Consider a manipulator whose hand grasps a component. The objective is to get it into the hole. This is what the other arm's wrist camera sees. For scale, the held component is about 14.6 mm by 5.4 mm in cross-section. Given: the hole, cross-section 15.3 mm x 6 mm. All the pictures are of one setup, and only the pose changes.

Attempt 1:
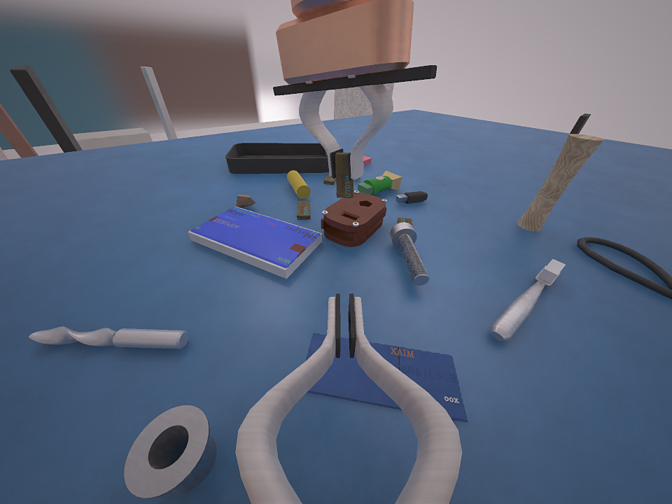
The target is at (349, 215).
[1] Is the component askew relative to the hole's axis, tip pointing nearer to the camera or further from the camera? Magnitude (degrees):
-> Nearer, 1°
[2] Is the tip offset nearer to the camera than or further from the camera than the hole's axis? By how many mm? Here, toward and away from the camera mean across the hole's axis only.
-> Nearer, 2.7 mm

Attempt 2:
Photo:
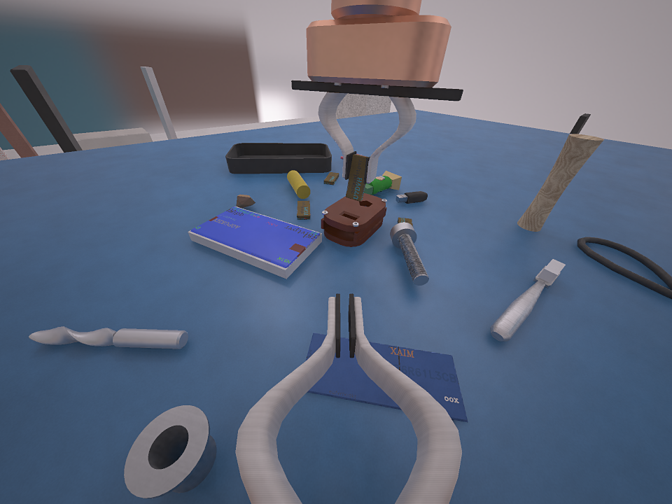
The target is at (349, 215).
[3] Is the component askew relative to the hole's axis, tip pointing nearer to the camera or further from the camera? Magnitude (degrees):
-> Nearer, 9°

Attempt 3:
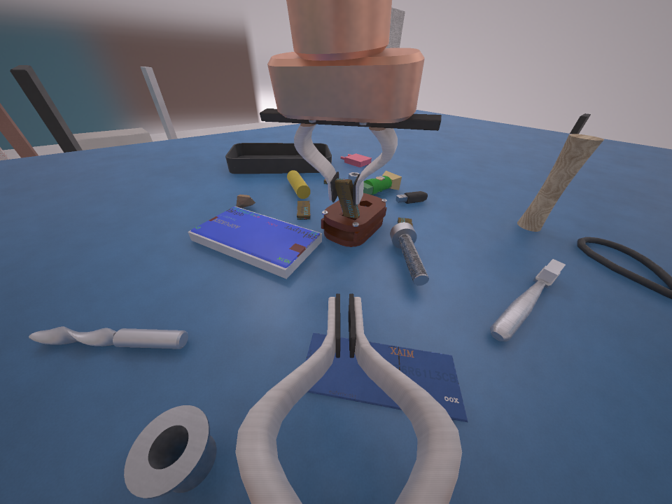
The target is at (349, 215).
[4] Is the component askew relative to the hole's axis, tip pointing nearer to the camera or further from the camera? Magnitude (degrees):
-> Further, 7°
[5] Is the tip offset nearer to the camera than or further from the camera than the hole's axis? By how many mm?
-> Nearer, 5.3 mm

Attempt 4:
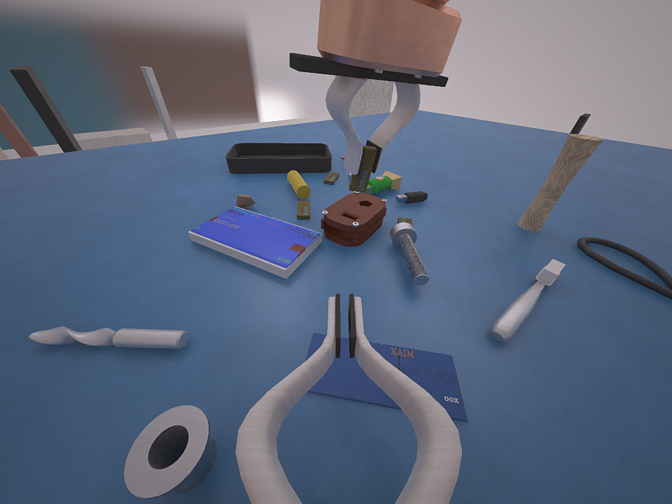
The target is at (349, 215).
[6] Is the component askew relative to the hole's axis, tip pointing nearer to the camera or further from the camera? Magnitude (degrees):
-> Further, 4°
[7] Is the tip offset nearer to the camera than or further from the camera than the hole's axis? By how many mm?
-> Nearer, 2.5 mm

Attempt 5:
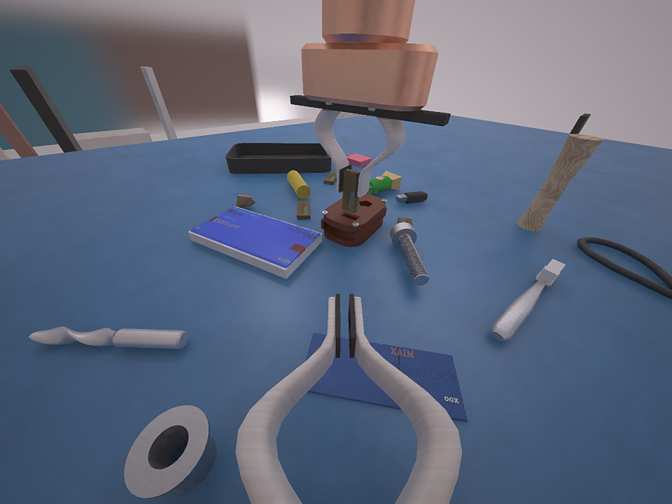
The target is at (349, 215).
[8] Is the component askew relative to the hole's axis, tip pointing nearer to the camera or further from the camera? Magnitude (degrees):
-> 0°
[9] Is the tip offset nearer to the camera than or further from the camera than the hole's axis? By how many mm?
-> 0.0 mm

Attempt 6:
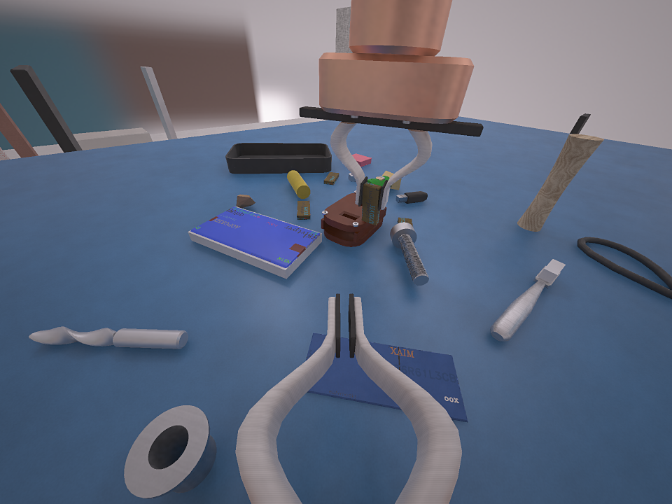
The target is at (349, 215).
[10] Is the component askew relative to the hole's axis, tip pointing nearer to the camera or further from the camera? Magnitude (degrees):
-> Further, 7°
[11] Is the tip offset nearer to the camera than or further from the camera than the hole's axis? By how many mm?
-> Nearer, 9.0 mm

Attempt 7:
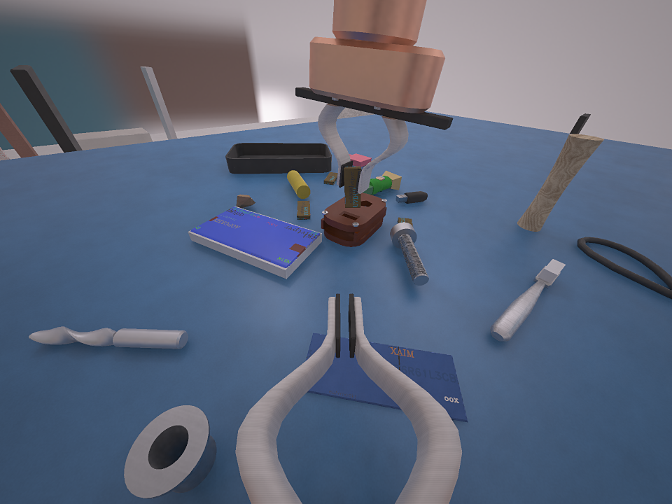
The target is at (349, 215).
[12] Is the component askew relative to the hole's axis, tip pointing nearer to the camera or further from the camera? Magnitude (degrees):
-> Nearer, 2°
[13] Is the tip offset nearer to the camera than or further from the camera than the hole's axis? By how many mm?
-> Further, 4.6 mm

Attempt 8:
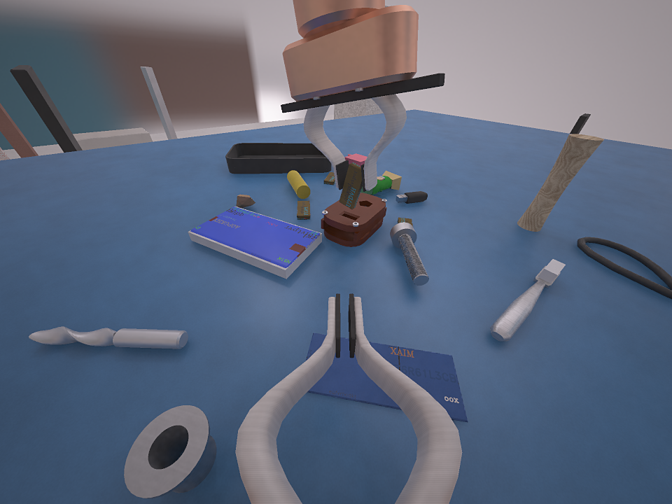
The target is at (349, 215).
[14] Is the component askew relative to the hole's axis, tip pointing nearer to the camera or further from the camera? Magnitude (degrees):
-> Further, 6°
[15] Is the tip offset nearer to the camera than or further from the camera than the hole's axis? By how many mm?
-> Nearer, 4.9 mm
